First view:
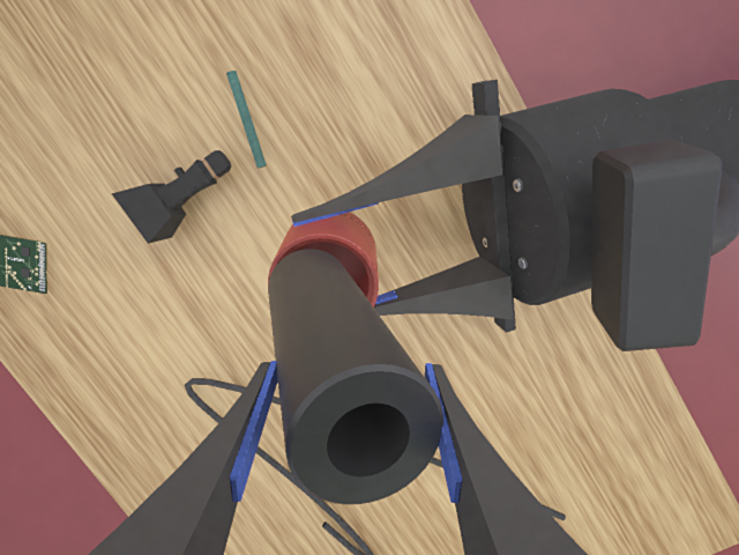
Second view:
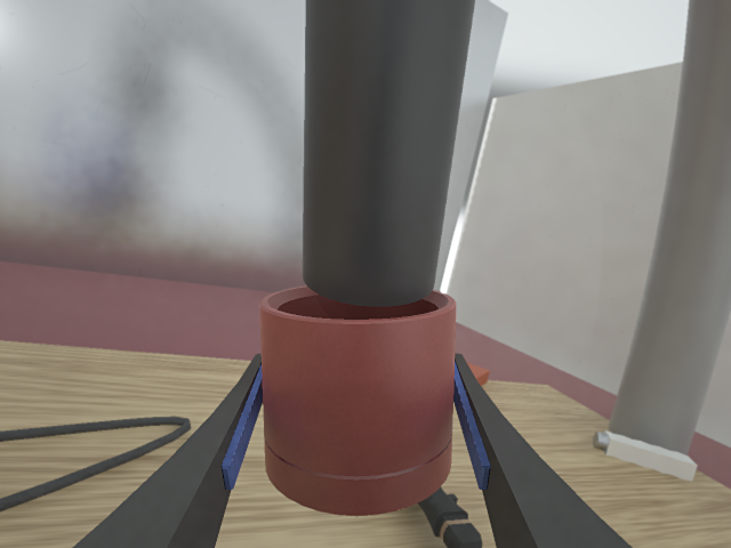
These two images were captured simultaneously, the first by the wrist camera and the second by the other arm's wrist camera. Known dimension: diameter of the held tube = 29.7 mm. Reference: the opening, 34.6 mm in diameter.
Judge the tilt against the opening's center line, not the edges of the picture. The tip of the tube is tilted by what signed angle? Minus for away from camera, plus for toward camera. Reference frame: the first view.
-10°

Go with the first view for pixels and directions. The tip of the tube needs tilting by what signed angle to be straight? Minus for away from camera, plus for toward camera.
+10°

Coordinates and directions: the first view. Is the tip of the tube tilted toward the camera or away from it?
away

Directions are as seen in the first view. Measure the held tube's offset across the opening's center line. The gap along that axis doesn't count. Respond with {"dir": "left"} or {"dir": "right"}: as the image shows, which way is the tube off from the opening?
{"dir": "left"}

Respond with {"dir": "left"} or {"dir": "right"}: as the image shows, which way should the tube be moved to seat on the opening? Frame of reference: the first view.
{"dir": "right"}

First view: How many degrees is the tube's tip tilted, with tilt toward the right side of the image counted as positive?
-12°
